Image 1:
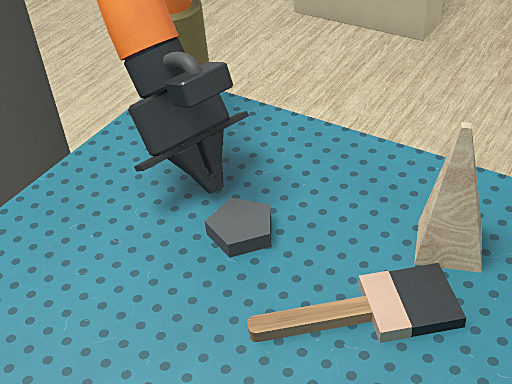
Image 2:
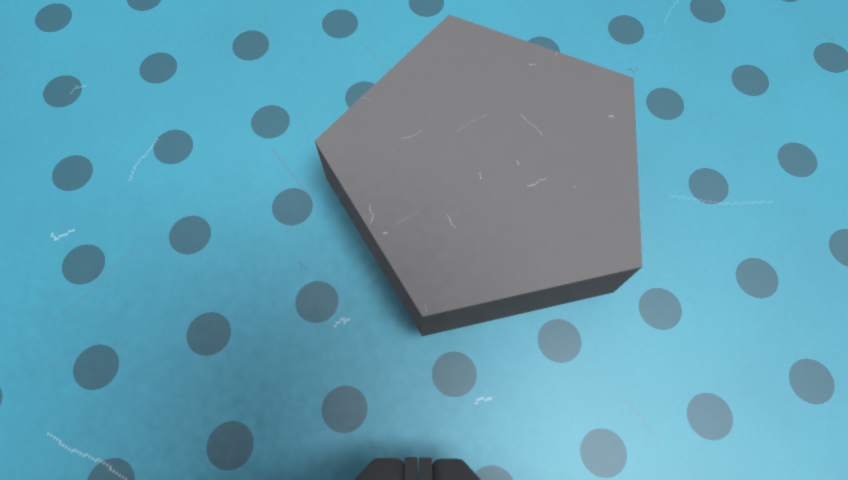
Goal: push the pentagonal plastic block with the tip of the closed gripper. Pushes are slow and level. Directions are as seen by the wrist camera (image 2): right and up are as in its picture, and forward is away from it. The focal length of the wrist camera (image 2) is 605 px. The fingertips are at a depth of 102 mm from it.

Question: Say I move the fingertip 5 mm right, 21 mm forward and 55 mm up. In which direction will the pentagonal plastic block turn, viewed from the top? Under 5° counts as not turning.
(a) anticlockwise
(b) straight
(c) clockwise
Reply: c
